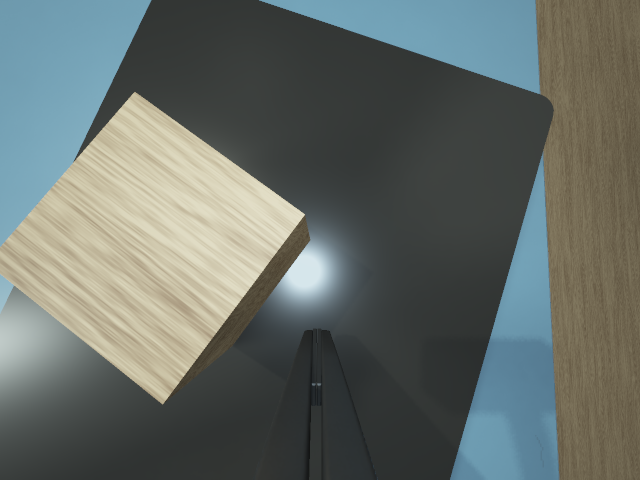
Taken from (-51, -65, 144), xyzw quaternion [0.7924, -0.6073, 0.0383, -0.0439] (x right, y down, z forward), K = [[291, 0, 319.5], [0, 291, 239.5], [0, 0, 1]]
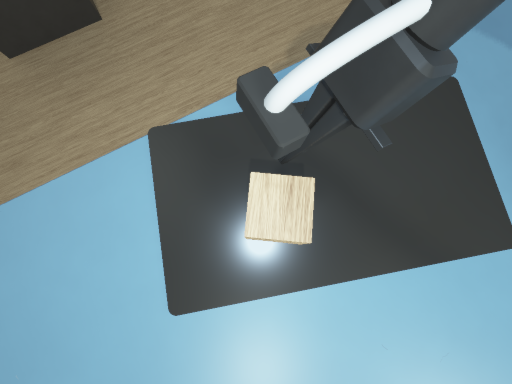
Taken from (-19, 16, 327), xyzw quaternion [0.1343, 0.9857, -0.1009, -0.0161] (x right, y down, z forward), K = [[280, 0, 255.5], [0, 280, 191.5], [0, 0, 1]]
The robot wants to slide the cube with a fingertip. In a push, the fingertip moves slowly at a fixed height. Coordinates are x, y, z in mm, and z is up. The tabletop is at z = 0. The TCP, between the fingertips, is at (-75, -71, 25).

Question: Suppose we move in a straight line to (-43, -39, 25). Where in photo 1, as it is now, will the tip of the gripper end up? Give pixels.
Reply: (262, 238)

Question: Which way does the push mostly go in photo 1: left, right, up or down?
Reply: up

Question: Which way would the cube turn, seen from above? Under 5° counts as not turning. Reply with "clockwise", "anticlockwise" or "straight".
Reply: anticlockwise

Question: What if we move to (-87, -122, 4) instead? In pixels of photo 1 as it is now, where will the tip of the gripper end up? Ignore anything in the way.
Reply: (417, 383)
